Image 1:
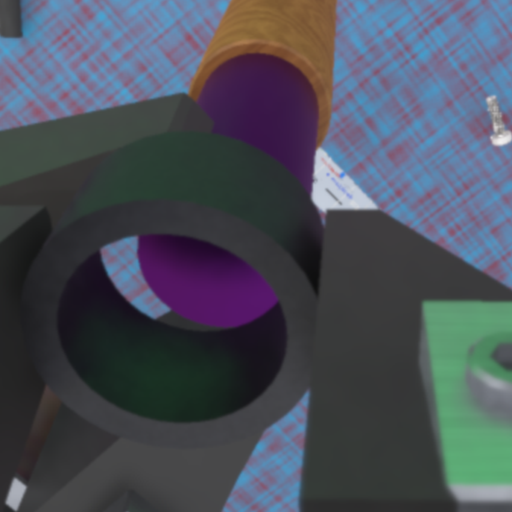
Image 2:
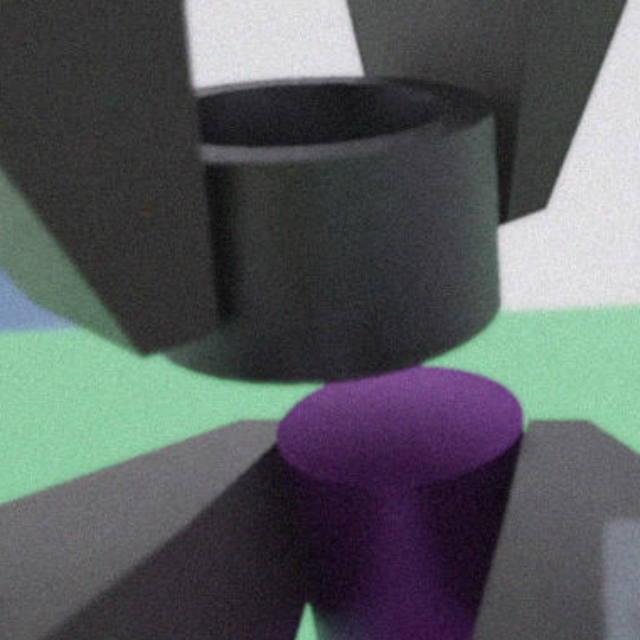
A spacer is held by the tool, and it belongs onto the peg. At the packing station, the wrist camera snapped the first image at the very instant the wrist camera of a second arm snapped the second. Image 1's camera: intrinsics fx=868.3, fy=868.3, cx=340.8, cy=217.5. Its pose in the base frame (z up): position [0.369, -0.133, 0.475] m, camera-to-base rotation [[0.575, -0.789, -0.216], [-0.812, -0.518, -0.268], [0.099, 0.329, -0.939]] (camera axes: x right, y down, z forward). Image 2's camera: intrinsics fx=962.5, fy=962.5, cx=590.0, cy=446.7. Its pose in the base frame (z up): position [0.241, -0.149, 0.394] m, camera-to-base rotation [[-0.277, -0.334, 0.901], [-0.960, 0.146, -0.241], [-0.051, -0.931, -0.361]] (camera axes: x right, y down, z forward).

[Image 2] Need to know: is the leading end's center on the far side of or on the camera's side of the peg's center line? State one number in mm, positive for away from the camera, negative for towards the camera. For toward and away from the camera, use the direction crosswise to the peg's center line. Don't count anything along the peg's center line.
5
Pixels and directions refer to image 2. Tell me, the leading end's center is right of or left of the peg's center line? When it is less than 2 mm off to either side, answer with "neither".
Left
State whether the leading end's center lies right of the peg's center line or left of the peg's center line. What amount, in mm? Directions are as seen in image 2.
5 mm left
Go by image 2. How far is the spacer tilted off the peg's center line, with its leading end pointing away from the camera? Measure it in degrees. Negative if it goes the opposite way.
0
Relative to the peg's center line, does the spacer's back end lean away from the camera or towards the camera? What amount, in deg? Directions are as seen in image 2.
0°
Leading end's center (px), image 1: (198, 250)
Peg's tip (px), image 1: (222, 257)
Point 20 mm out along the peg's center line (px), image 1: (199, 344)
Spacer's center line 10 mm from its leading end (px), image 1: (184, 294)
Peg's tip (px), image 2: (402, 419)
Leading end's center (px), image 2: (331, 308)
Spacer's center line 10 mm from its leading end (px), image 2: (315, 201)
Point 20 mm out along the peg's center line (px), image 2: (378, 212)
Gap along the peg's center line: 10 mm
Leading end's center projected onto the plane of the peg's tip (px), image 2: (345, 402)
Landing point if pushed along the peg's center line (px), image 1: (209, 212)
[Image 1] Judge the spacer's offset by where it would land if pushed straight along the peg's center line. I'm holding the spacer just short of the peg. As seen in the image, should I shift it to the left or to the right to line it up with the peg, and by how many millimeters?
To the right, 3 mm
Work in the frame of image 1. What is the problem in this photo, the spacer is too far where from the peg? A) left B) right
A
